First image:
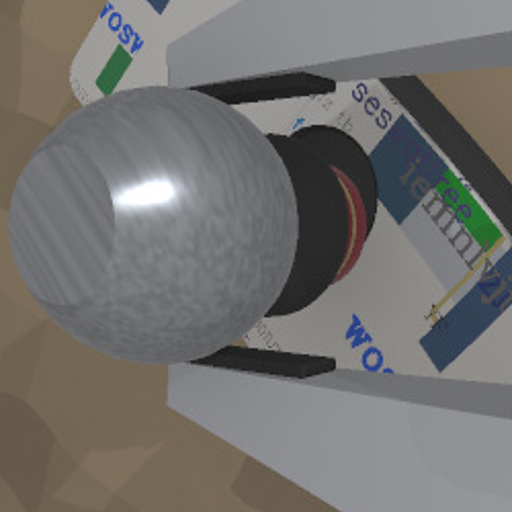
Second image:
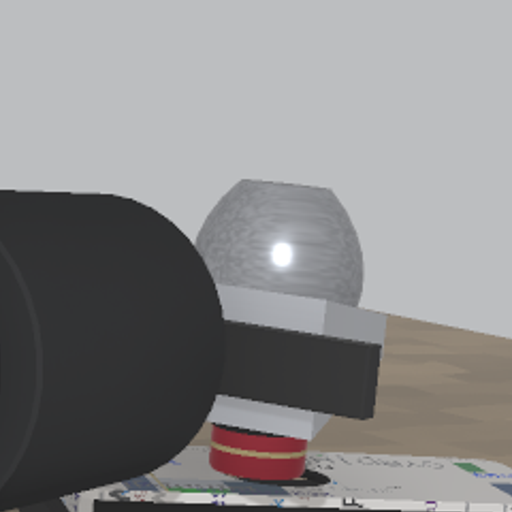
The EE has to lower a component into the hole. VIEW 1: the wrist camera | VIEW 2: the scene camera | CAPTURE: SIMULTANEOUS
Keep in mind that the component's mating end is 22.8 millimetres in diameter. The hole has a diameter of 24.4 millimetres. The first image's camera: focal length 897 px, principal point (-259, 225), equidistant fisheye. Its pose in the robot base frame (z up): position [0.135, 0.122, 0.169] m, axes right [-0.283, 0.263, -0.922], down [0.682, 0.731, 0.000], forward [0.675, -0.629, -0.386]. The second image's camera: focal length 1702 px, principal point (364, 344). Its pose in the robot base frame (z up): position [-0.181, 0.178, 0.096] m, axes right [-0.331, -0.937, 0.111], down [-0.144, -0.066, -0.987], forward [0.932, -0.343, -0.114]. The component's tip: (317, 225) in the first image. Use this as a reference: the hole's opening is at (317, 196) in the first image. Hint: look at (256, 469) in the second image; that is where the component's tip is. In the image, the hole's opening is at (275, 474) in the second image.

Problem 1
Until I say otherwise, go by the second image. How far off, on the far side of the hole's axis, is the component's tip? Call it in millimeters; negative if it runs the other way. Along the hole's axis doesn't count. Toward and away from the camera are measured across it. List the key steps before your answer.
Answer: The second image: tip at (256, 469), hole at (275, 474)
The first image: tip at (317, 225), hole at (317, 196)
Let g be the gap along the axis, d the offset away from the second image's camera, and s the offset to the right in the second image
s ≈ -4.6 mm
In the second image it looks 0.6 mm out along the axis: 0.98 g + 0.19 d = 0.6
In the first image it looks -0.1 mm out along the axis: 0.51 g + 0.75 d + 0.42 s = -0.1
Solving: g = 0.2 mm, d = 2.3 mm
So: 2.3
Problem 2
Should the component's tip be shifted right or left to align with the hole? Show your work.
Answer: Tip at (256, 469), hole at (275, 474)
Gap along the axis ≈ 0.1 mm
Pushed straight in, it lands at (256, 470)
Its miss has a component of 19.5 px left
Scale that way ≈ 4.24 px/mm
Offset = 19.5 / 4.24 = 4.6 mm
So: right
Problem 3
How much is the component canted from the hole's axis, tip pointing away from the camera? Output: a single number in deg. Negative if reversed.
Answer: 0
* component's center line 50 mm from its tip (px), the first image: (145, 225)
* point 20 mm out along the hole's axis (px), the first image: (259, 194)
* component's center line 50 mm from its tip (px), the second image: (278, 260)
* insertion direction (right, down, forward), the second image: [-0.11, 0.99, 0.11]
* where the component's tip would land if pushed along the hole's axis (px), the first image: (317, 225)
